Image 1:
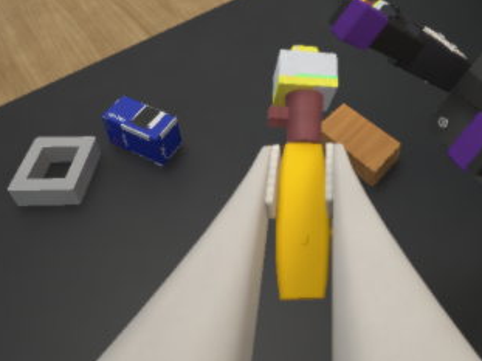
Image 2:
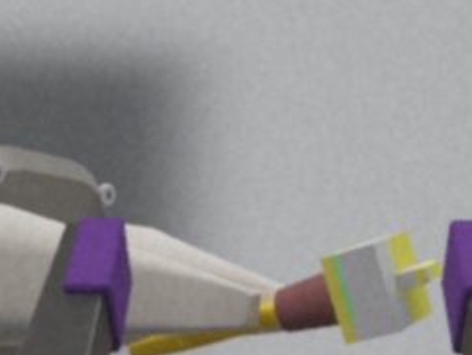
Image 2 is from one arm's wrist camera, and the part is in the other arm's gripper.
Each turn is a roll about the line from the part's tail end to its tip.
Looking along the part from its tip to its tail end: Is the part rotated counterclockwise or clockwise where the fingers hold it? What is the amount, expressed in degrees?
counterclockwise, 14°
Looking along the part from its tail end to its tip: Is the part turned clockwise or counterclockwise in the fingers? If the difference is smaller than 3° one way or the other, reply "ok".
clockwise
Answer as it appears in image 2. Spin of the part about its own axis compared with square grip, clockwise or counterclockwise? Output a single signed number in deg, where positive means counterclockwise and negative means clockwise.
14
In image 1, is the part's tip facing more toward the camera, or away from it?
away
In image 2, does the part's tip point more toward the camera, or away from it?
toward
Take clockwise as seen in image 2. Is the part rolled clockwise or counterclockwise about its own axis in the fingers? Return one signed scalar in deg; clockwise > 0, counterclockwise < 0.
-14
